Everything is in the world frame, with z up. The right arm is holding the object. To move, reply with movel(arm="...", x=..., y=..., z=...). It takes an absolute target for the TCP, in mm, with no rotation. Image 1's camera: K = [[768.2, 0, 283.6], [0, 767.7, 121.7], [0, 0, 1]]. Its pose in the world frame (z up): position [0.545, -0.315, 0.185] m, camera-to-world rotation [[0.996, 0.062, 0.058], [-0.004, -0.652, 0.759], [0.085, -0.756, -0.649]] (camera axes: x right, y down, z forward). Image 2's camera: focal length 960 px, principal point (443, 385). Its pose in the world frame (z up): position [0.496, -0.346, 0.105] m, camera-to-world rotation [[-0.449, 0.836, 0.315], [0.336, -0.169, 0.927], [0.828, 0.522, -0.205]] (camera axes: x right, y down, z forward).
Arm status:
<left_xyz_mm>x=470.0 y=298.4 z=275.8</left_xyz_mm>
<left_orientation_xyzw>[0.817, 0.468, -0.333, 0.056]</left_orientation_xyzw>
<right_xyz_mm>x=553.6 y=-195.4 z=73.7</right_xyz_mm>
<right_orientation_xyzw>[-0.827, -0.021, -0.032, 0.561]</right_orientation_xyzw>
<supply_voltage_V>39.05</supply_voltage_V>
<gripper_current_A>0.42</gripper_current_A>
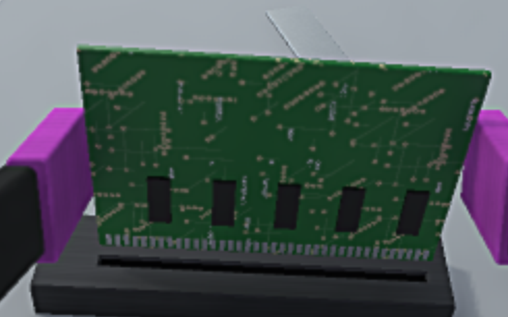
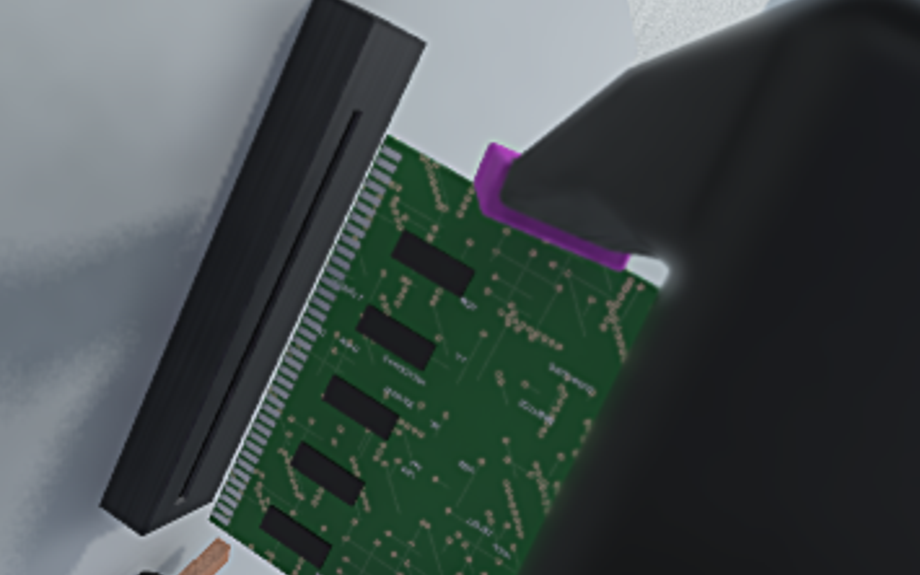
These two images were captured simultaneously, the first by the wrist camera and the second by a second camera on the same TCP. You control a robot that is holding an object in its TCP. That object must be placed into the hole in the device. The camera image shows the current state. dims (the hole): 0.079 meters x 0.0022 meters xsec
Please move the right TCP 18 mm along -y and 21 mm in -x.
movel(arm="right", x=532.6, y=-213.4, z=73.7)
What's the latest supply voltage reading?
39.05 V
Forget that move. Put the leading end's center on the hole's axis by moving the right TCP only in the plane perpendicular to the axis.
movel(arm="right", x=553.6, y=-195.4, z=73.7)
